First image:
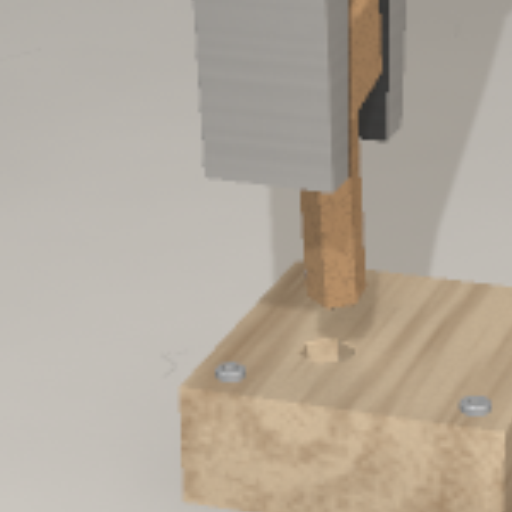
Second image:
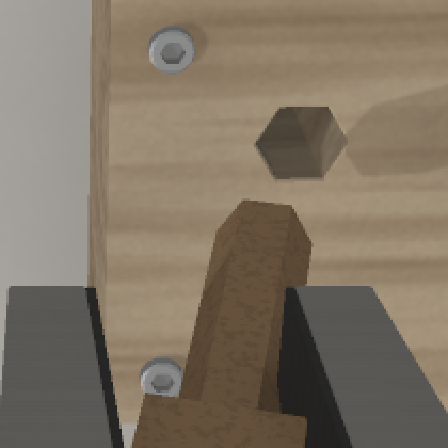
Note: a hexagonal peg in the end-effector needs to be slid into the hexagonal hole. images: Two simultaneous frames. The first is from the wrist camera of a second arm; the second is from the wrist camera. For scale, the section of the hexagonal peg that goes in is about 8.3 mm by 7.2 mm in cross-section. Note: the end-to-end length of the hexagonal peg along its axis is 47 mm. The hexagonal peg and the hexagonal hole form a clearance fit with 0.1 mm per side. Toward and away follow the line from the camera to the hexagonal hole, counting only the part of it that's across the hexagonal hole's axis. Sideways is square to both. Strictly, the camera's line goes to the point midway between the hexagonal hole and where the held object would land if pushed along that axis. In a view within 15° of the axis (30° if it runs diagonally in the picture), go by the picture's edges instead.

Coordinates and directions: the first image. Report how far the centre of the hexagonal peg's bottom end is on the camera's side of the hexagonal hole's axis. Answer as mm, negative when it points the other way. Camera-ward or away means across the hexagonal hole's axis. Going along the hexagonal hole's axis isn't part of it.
6.0

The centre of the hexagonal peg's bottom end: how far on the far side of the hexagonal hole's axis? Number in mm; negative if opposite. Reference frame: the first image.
-6.0

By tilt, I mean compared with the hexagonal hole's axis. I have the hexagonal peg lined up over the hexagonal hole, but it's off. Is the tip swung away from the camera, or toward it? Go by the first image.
Away from the camera.

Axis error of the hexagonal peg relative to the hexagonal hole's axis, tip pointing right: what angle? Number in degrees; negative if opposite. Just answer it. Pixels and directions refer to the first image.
2.7
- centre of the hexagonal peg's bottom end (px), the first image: (336, 292)
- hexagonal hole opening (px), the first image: (327, 350)
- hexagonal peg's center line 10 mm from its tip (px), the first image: (333, 234)
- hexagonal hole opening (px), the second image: (302, 143)
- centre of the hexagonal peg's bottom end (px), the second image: (264, 235)
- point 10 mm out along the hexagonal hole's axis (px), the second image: (324, 195)
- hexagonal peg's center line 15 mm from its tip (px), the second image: (246, 331)
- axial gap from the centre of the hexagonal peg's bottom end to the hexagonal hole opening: 11.4 mm
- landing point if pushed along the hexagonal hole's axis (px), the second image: (243, 174)
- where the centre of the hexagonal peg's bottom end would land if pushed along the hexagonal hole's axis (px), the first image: (336, 368)

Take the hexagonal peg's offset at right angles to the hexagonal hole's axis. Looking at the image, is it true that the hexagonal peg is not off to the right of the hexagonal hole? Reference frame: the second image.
Yes

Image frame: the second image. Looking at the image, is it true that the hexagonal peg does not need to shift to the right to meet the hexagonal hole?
No
